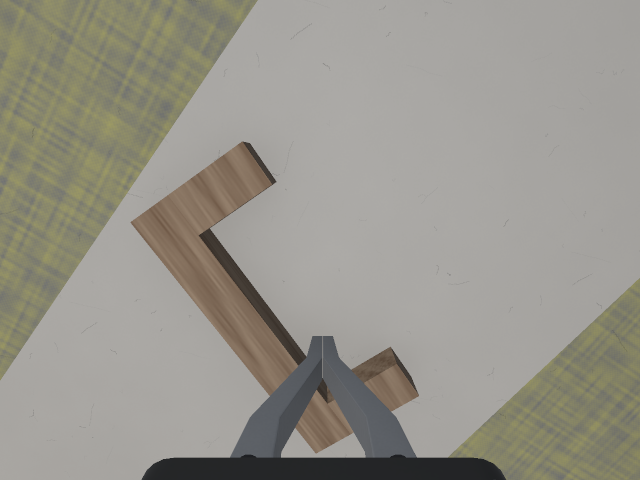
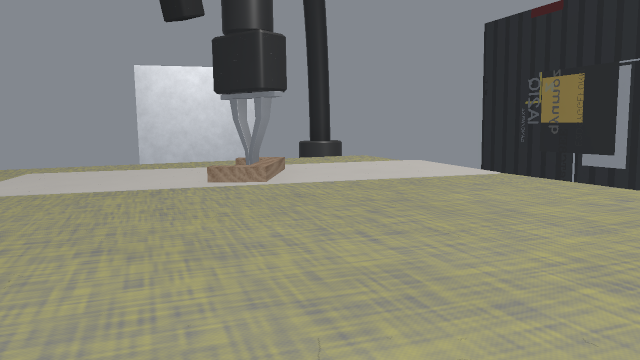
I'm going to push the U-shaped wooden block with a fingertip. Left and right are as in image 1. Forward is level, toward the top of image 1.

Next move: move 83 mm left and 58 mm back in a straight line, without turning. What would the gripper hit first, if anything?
The U-shaped wooden block
